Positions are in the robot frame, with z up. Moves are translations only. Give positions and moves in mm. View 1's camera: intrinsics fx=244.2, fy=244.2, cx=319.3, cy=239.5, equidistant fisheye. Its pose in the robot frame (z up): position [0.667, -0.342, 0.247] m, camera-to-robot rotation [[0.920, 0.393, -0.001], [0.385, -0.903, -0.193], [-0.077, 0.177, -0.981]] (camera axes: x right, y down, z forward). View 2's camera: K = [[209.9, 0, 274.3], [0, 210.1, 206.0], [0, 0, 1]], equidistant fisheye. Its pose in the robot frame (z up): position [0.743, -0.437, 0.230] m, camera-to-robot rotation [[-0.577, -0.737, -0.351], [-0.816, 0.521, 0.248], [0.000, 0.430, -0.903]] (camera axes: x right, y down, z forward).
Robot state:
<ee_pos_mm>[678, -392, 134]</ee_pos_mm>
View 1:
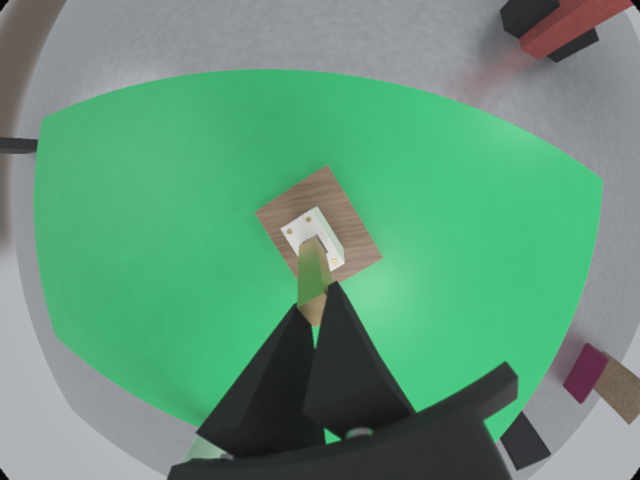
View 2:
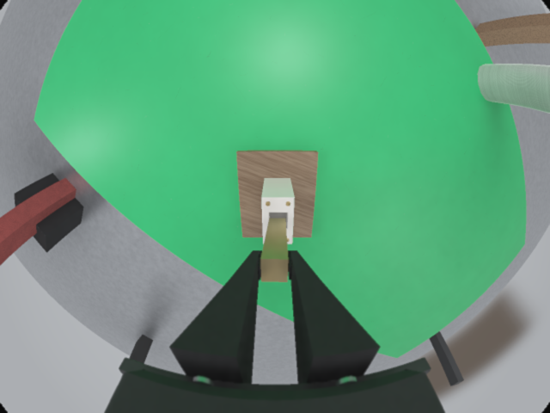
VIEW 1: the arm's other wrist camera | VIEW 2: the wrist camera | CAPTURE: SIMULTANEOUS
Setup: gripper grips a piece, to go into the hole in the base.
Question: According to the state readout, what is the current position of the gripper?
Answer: [678, -392, 134]

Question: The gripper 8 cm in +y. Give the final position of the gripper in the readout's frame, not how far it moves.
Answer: [678, -312, 134]
